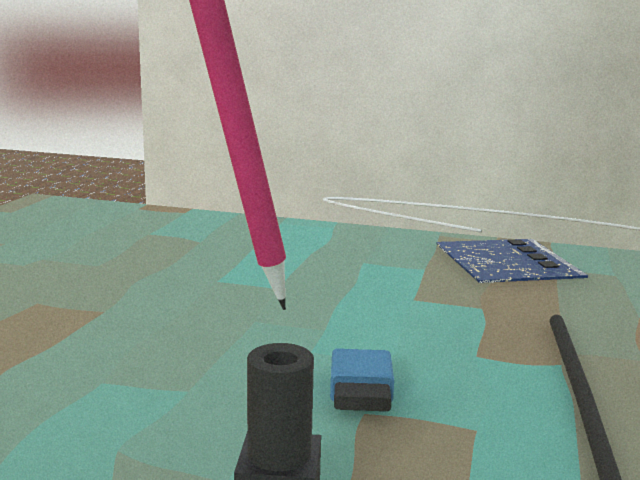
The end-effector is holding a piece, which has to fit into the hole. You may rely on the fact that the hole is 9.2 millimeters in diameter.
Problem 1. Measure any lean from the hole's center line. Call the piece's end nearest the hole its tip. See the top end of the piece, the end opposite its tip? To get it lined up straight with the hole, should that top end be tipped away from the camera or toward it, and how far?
Away from the camera, 10 degrees.
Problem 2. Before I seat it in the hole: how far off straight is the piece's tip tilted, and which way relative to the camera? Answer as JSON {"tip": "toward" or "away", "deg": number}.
{"tip": "away", "deg": 10}
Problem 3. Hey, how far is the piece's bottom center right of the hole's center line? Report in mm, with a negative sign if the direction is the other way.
0.8
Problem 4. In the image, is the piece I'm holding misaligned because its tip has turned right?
Yes
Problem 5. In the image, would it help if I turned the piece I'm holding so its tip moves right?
No
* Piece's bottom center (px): (284, 309)
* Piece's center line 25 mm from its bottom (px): (263, 225)
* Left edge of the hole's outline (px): (263, 356)
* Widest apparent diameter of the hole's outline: 34 px
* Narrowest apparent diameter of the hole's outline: 15 px
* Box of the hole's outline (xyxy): [263, 348, 297, 363]
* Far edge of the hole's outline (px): (280, 348)
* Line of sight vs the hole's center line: 64 degrees
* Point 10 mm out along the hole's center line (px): (281, 321)
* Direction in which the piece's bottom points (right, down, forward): [0.19, 0.87, 0.46]
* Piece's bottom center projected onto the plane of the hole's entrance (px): (283, 356)
